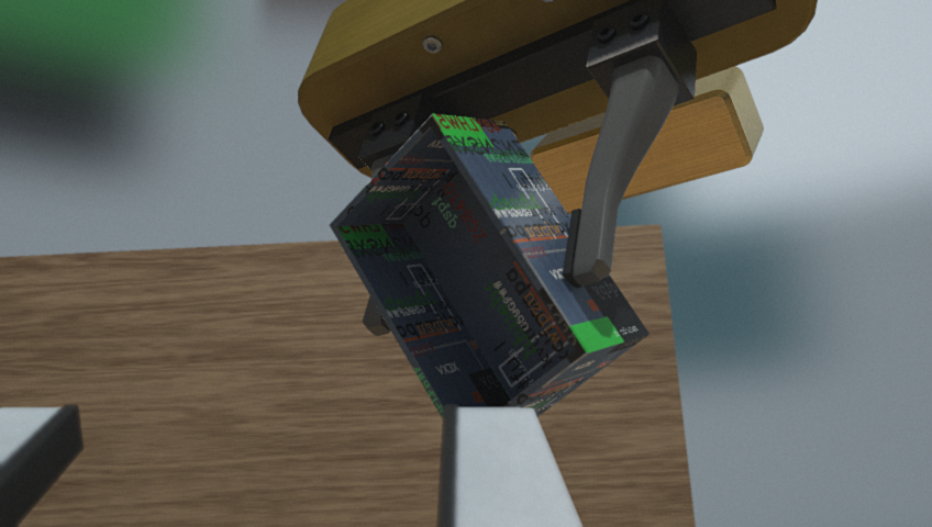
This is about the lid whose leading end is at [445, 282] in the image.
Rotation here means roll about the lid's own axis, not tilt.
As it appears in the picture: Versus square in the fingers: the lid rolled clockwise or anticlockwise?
Anticlockwise

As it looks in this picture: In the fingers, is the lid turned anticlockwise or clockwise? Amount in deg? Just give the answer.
Anticlockwise, 23°

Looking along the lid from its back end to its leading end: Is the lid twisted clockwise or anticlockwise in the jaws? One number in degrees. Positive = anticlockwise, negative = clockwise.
-23
